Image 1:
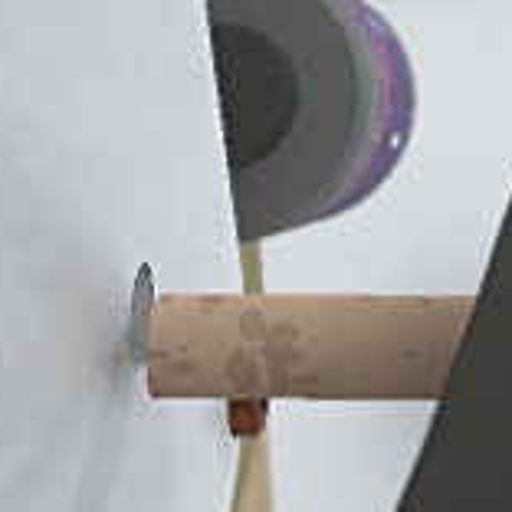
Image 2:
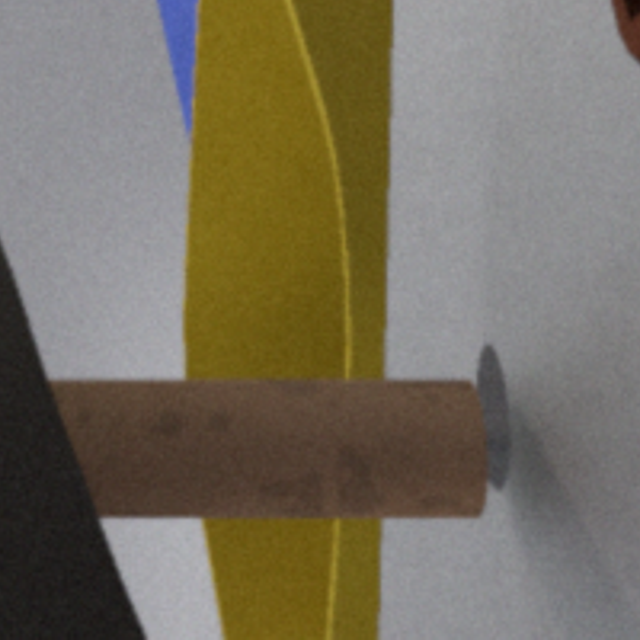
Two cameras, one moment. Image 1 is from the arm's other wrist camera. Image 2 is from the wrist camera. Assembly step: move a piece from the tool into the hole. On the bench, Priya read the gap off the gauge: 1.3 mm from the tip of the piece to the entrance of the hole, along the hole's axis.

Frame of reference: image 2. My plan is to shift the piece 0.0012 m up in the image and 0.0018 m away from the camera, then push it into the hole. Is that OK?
Yes. It's already straight, so go ahead.
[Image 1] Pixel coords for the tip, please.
[157, 345]
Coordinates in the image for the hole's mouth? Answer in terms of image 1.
[141, 316]
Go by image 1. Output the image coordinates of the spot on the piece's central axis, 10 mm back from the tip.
[345, 346]
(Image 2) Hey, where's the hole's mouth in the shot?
[492, 416]
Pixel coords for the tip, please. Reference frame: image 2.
[472, 448]
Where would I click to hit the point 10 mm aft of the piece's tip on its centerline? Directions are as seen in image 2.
[222, 448]
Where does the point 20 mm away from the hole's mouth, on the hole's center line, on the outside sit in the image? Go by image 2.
[2, 416]
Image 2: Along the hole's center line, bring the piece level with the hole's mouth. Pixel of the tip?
[505, 448]
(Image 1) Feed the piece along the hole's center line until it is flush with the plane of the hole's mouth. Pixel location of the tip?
[132, 345]
